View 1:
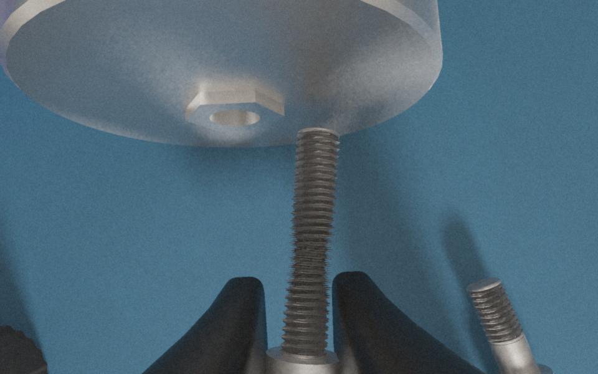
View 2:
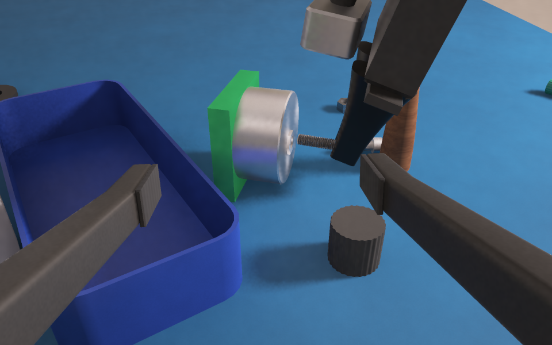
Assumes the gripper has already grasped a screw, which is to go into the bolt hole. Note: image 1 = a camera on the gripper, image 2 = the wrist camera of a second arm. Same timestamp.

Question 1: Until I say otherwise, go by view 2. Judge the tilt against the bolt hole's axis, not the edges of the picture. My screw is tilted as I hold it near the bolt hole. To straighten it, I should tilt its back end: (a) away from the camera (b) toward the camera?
a
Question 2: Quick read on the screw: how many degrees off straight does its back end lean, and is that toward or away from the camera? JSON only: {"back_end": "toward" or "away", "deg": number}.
{"back_end": "toward", "deg": 7}
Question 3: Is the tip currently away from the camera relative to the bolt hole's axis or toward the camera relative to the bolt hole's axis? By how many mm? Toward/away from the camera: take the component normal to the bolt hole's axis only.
Away, 14.9 mm
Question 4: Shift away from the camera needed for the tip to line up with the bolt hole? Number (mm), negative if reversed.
-14.9
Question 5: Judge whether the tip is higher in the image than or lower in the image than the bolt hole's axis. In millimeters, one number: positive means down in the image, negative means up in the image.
-2.9
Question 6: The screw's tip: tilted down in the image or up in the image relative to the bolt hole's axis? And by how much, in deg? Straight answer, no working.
Up, 2 degrees
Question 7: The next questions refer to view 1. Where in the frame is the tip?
[318, 134]
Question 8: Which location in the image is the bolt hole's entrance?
[235, 118]
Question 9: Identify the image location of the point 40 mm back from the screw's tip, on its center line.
[302, 369]
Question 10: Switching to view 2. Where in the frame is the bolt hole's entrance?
[291, 142]
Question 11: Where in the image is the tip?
[298, 139]
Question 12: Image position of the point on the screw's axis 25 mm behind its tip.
[333, 144]
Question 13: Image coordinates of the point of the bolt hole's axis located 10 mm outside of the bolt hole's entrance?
[306, 144]
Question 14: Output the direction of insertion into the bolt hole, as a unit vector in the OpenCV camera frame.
[-0.97, -0.14, 0.20]
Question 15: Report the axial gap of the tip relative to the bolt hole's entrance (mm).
2.0 mm
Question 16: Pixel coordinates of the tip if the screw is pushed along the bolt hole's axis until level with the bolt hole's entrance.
[296, 138]
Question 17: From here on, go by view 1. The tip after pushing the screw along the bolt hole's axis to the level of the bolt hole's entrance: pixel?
[317, 123]
